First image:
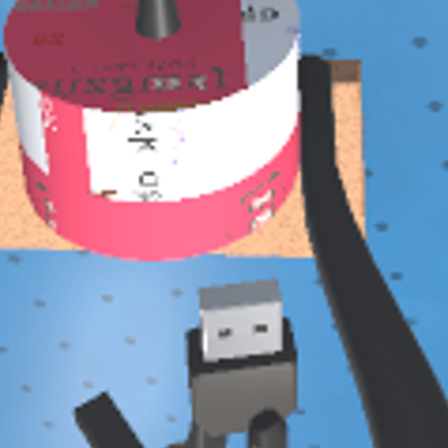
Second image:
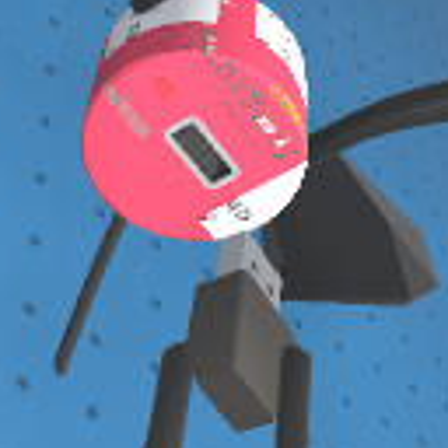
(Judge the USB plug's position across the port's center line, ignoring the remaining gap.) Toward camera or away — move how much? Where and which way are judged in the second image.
5.1 mm toward the camera.
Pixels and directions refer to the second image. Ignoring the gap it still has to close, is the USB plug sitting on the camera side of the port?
No
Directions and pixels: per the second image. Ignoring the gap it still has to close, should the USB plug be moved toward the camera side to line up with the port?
Yes
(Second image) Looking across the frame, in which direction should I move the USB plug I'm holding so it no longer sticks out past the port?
To the left.
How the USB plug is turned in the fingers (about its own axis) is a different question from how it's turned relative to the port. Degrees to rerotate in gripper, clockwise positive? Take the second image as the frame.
+26°
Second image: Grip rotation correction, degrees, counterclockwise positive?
-26°
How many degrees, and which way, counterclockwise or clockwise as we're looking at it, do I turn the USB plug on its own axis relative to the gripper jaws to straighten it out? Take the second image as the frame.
26 degrees clockwise
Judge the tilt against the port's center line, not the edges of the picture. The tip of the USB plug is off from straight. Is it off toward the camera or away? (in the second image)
toward
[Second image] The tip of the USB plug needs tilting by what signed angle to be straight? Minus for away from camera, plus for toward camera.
-2°
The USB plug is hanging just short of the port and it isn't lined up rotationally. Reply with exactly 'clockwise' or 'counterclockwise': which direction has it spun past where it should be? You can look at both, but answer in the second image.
clockwise
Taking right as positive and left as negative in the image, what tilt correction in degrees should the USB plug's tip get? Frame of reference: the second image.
-3°
